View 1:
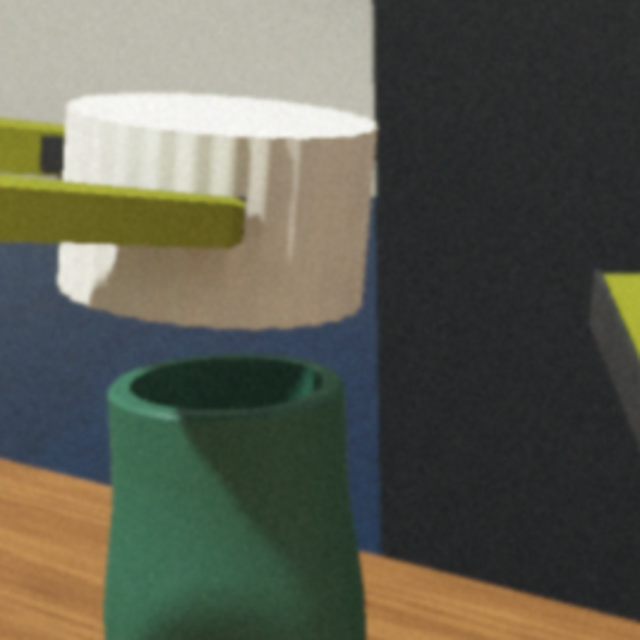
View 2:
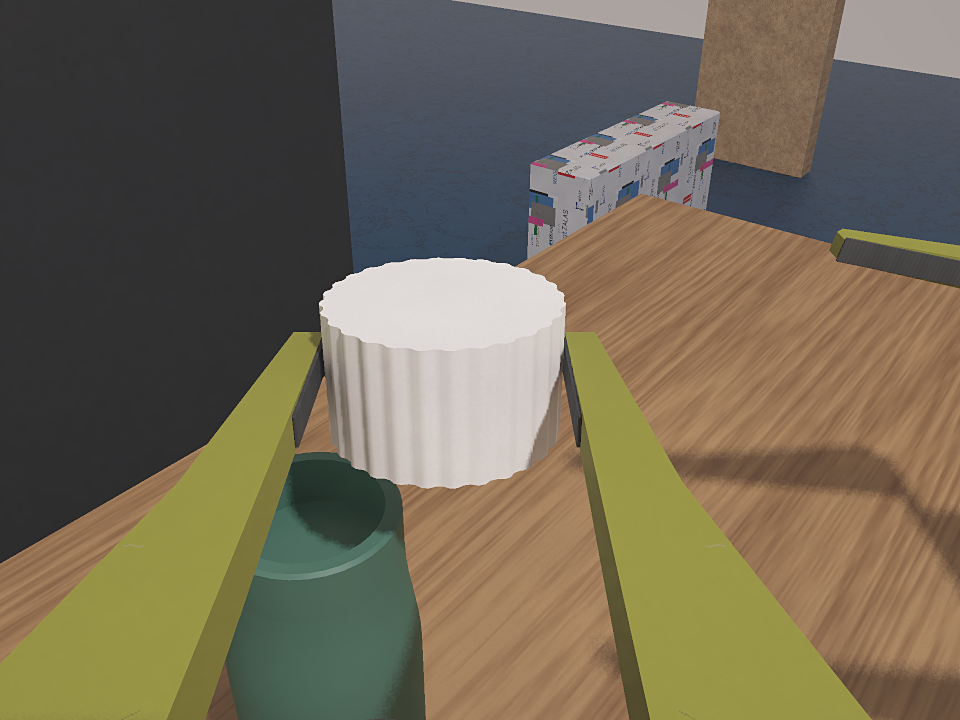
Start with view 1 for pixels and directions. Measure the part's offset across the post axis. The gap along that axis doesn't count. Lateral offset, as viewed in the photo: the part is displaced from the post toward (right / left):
Left
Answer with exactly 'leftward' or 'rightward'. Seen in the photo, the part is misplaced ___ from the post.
leftward
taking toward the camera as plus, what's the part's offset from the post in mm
+33.2 mm
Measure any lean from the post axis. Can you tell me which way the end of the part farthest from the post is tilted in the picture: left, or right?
Right
